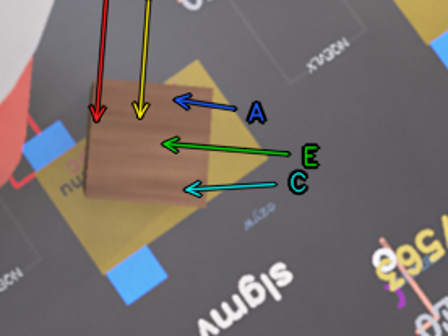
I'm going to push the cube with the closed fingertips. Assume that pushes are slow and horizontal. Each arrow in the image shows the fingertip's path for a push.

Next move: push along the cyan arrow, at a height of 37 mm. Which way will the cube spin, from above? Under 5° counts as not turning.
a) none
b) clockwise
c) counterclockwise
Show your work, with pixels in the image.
The push goes from [274, 184] to [186, 189].
In the image, it goes mostly left.
The center of mass is at [141, 142]. Projected to the push's height, it's at [147, 142].
The push's line passes below the center of mass.
Pushing left, below the center of mass, turns it clockwise.
Answer: b
